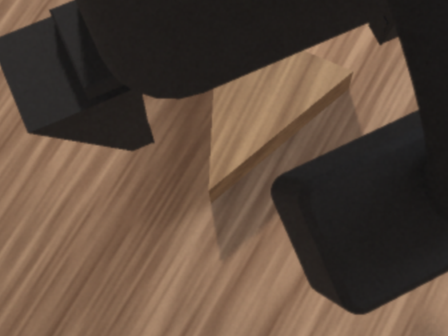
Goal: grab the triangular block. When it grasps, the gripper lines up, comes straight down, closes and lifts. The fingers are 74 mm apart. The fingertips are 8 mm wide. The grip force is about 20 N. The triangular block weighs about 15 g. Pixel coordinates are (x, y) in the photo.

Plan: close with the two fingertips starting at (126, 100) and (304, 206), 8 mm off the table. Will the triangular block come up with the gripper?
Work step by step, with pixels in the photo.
Way in: clear.
The fingers overlap it by 7 mm from their tips.
Width at the pads: 14 mm
Once gripped, the pads press on it about 25° from head-on.
Weight: about 15 g
Center of mass: (260, 98), 26 mm horizontally from the middle of where it's gripped
The pads can hold that.
Answer: Yes.
